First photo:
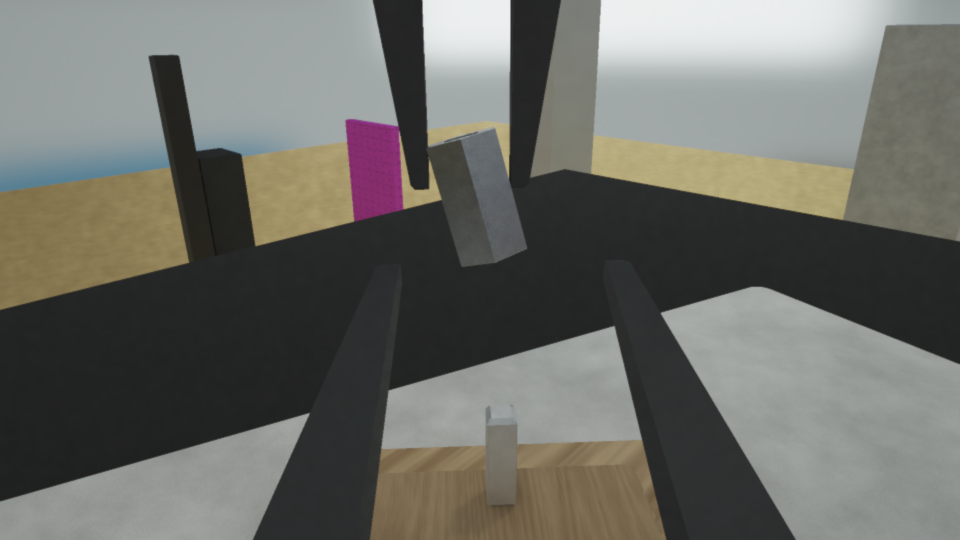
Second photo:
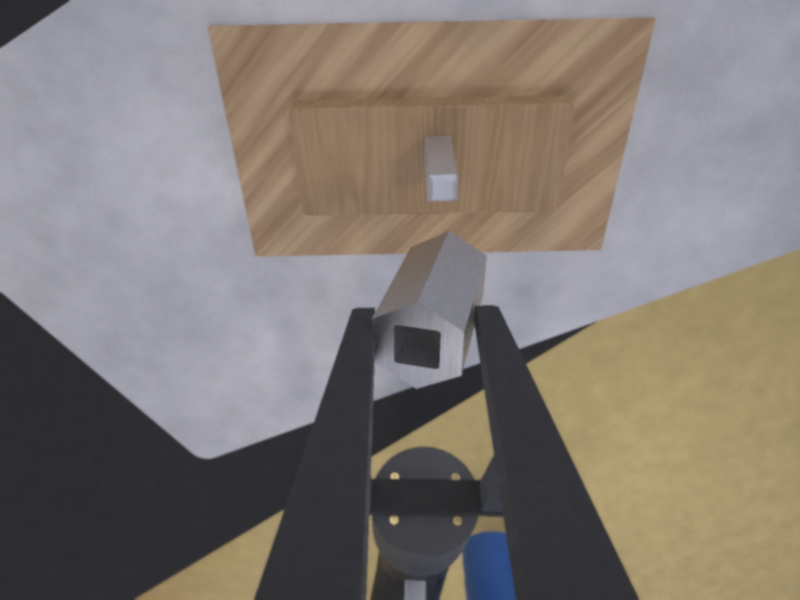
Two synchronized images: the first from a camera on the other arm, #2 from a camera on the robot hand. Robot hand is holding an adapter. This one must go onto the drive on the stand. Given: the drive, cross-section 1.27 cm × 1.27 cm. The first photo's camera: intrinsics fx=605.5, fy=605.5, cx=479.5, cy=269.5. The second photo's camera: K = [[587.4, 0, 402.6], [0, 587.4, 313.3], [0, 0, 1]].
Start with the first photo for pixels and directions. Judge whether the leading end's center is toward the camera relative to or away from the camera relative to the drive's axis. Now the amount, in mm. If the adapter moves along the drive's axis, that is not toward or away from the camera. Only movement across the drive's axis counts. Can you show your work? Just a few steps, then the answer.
The first photo: leading end at [493, 253], drive at [501, 411]
The second photo: leading end at [447, 270], drive at [442, 190]
Let g be the gap along the axis, d the offset away from the first photo's camera, and s the offset to the right in the first photo
s ≈ -3.3 mm
In the first photo it looks 59.2 mm out along the axis: 0.82 g + 0.57 d = 59.2
In the second photo it looks 26.5 mm out along the axis: 0.47 g - 0.86 d + 0.19 s = 26.5
Solving: g = 68.2 mm, d = 5.7 mm
Answer: away, 5.7 mm

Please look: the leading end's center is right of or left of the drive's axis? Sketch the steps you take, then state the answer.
Leading end at [493, 253], drive at [501, 411]
Gap along the axis ≈ 68.3 mm
Pushed straight on, it lands at [493, 404]
Its miss has a component of 7.8 px left
Scale that way ≈ 2.37 px/mm
Offset = 7.8 / 2.37 = 3.3 mm
Answer: left

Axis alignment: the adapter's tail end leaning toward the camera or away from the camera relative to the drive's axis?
away

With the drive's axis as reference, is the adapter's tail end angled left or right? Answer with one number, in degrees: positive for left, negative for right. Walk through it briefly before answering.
Leading end at [493, 253]
30 mm back along its center line: [472, 177]
If it were straight, that would be at [493, 176]
The difference has a component of 21.5 px left
At about 2.71 px/mm, that's 21.5 / 2.71 = 7.9 mm
Its tail end leans asin(7.9 / 30) = 15° that way, so its leading end points right
Answer: +15
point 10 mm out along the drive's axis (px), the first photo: [501, 391]
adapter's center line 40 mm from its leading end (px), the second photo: [421, 336]
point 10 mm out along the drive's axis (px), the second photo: [444, 201]
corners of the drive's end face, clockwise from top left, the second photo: [430, 179], [455, 178], [454, 200], [430, 201]
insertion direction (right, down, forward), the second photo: [-0.01, -0.63, 0.77]
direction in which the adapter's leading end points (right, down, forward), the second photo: [0.25, -0.53, 0.81]
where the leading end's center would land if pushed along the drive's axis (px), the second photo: [436, 178]

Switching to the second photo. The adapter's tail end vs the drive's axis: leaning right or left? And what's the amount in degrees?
left, 14 deg

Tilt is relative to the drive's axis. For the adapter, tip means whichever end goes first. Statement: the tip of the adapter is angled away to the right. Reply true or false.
true
